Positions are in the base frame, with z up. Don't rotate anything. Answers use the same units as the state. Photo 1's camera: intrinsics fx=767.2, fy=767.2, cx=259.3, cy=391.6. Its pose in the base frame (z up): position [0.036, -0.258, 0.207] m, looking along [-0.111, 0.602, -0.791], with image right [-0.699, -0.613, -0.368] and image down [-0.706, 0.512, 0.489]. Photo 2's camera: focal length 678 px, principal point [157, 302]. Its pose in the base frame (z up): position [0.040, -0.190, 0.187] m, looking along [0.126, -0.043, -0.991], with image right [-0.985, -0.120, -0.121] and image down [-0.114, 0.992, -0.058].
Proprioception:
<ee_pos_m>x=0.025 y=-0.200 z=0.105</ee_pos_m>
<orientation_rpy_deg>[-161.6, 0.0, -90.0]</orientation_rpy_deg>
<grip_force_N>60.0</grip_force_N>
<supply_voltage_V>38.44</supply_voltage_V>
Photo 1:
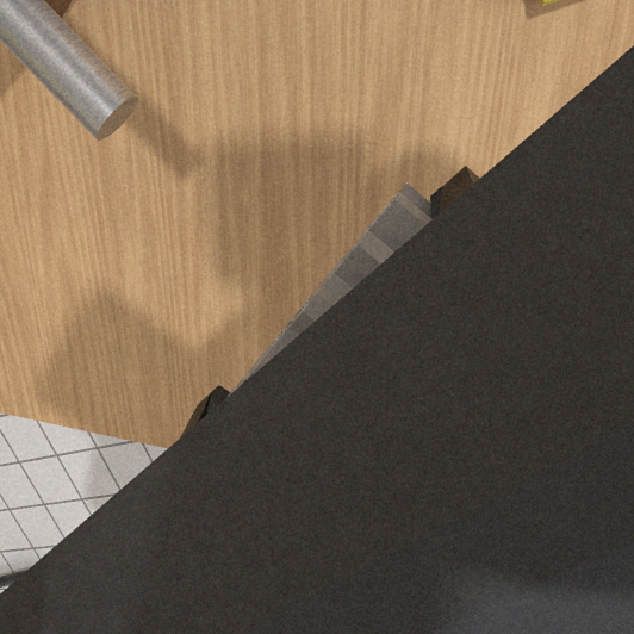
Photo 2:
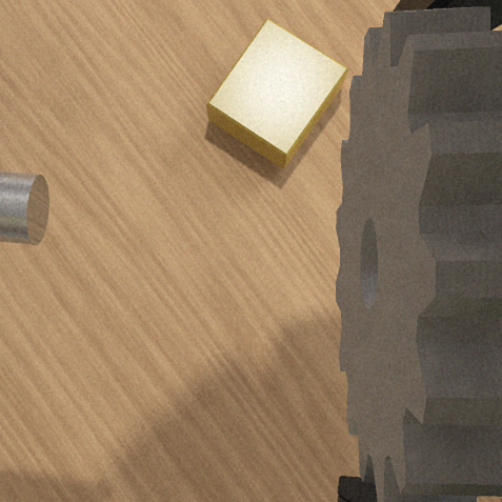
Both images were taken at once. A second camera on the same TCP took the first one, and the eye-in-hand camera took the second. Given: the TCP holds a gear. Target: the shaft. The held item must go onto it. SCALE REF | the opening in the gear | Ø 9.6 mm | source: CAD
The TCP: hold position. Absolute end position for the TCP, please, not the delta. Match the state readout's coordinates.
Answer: x=0.025 y=-0.200 z=0.105
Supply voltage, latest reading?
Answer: 38.44 V
